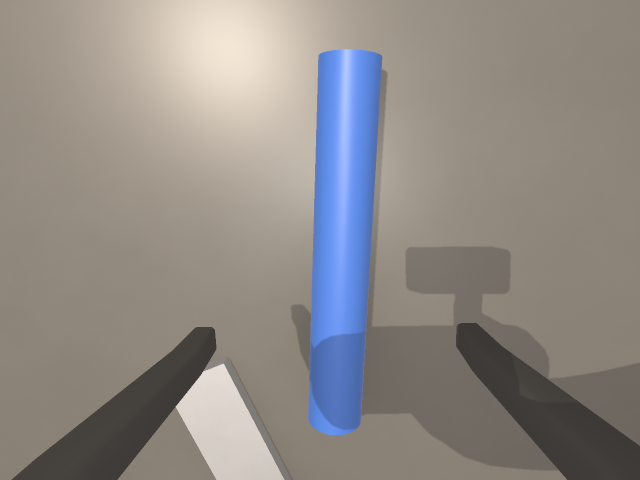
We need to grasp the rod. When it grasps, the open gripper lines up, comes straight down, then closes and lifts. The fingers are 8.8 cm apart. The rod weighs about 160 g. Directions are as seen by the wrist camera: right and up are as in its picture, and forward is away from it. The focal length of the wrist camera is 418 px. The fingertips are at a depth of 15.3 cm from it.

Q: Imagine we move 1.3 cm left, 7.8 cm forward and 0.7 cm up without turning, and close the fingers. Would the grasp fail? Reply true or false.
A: true

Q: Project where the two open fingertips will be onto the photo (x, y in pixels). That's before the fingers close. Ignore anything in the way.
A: [227, 294] and [386, 291]

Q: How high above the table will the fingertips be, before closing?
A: 2.8 cm

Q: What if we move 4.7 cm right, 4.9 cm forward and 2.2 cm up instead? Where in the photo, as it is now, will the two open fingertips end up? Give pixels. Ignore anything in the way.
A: [336, 270] and [519, 267]

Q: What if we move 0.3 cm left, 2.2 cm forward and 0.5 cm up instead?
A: [221, 315] and [432, 311]

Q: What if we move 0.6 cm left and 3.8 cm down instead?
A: [199, 442] and [439, 441]

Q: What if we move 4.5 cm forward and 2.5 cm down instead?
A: [238, 369] and [424, 367]
